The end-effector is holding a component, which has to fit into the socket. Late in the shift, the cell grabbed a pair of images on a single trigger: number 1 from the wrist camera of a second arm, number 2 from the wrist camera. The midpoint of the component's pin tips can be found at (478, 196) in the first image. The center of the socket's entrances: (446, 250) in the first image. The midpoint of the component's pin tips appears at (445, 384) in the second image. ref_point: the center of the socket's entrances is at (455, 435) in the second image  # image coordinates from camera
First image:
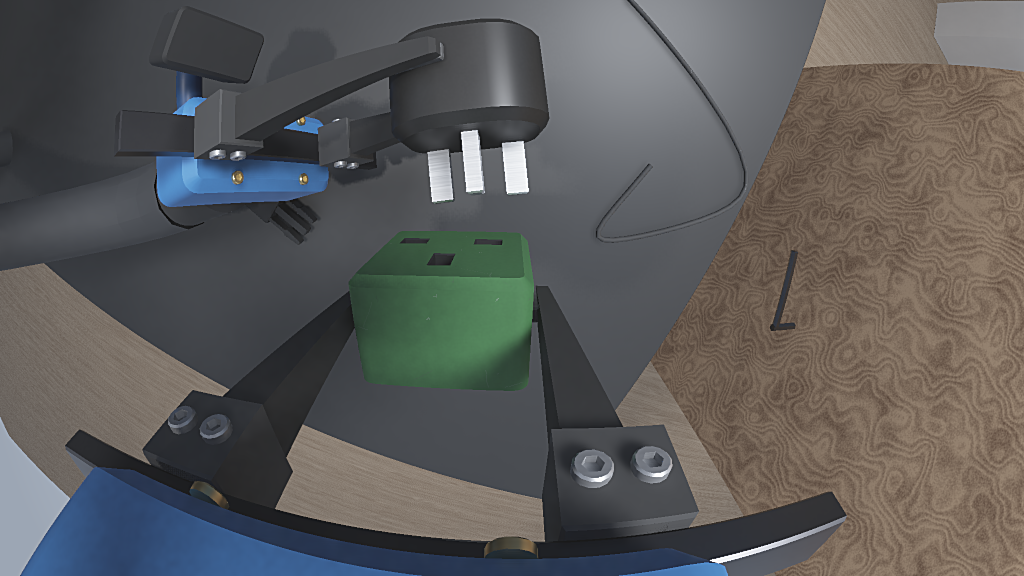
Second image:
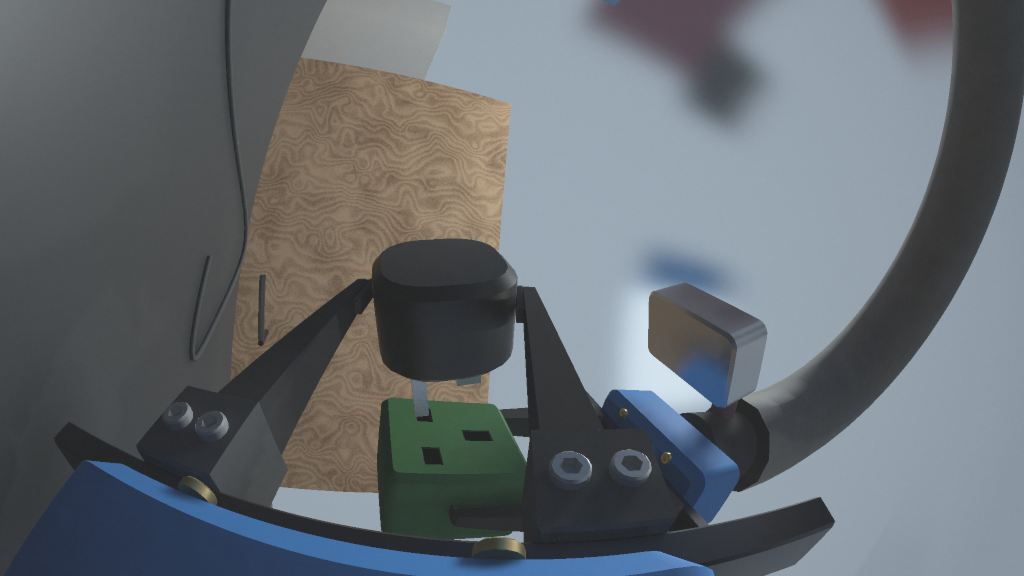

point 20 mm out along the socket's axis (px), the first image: (445, 177)
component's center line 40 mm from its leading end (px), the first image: (465, 60)
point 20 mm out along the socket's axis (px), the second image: (466, 384)
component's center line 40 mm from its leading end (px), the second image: (442, 272)
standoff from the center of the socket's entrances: 14.4 mm
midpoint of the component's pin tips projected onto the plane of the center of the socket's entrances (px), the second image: (439, 419)
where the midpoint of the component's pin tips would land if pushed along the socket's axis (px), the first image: (478, 246)
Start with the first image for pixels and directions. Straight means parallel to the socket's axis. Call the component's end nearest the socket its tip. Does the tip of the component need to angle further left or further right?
Further left
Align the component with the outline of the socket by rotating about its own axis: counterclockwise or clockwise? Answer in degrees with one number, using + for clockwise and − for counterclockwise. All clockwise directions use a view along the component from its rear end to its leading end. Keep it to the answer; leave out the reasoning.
1.3
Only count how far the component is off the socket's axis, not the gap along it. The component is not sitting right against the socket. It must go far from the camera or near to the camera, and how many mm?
Near to the camera, by 3.1 mm.
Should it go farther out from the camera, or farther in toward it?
Farther in toward the camera, 3.1 mm.
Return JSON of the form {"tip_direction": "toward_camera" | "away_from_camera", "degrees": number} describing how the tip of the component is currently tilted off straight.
{"tip_direction": "toward_camera", "degrees": 13.5}
